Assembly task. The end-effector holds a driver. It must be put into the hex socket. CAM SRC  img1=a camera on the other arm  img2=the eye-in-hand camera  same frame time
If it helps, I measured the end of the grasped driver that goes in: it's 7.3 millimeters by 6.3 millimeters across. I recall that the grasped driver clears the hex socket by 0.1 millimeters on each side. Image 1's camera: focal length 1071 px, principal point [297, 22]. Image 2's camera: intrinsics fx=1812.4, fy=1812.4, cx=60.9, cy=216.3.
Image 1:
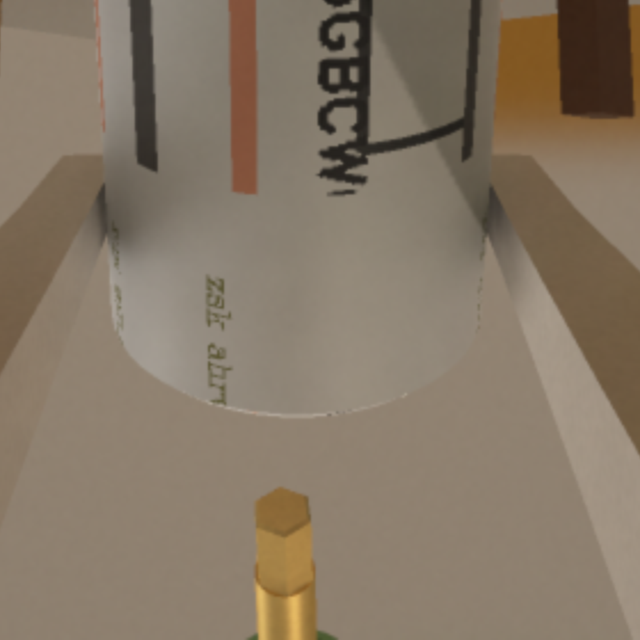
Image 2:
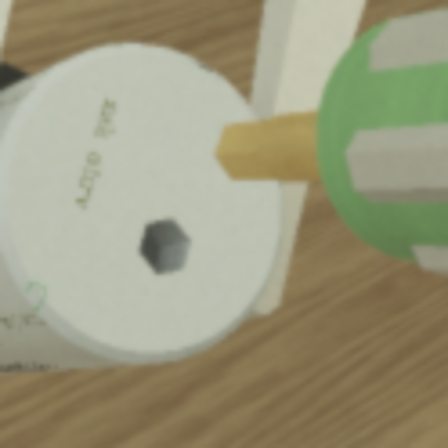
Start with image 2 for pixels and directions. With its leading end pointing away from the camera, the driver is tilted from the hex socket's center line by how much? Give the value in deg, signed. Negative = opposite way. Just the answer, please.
1.3
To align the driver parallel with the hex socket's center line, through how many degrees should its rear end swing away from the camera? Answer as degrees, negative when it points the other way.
1.3
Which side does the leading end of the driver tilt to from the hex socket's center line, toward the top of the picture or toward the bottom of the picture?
Up
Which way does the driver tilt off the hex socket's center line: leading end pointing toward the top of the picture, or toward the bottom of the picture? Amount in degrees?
5.8° up
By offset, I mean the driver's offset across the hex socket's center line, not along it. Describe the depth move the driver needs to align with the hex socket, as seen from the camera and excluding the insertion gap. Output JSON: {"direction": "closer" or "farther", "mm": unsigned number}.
{"direction": "farther", "mm": 0.9}
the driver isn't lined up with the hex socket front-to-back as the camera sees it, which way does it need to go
back, away from the camera
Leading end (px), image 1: [282, 508]
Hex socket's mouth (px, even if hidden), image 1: [327, 281]
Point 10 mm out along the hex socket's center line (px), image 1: [326, 355]
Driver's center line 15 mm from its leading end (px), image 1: [286, 599]
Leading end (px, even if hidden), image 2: [240, 151]
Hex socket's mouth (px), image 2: [165, 246]
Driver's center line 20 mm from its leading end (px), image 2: [335, 144]
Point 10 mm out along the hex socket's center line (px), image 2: [202, 238]
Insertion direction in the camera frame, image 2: [-0.39, 0.10, 0.92]
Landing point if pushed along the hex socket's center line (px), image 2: [141, 179]
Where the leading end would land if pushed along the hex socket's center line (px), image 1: [282, 317]
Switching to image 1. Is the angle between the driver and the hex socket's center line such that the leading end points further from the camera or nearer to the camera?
Nearer
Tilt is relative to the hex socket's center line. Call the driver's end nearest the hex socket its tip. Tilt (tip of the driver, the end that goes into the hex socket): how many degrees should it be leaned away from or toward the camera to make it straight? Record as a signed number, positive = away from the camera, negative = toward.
5.8°
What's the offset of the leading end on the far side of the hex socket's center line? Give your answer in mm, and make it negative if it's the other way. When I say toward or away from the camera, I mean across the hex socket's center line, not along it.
-7.2
